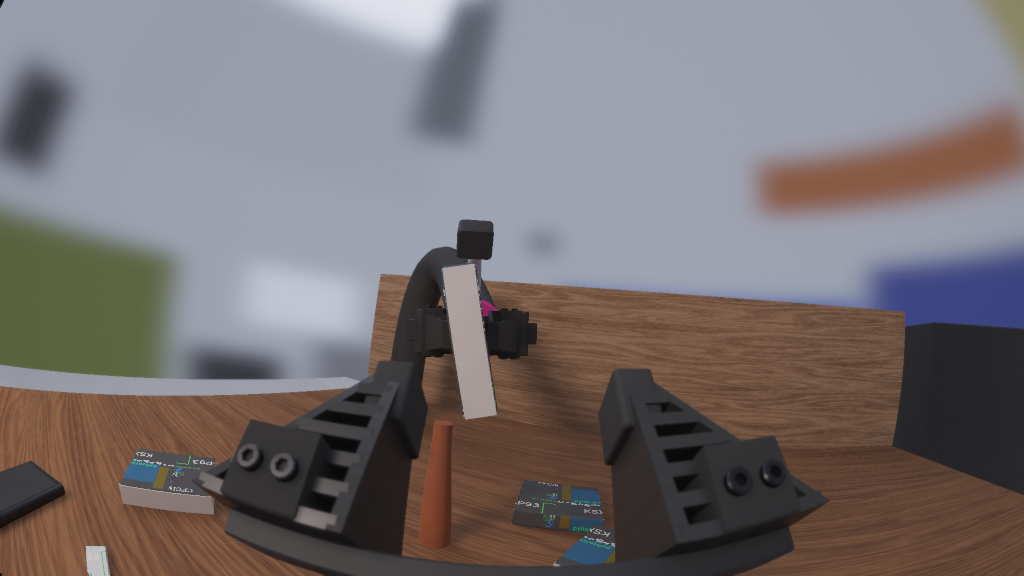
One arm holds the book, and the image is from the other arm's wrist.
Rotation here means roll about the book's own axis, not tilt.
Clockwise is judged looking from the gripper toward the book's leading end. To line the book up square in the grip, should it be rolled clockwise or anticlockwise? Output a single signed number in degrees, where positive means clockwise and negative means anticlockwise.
-10

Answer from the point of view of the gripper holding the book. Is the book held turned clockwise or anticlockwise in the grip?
Clockwise

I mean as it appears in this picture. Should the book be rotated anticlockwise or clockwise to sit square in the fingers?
Clockwise
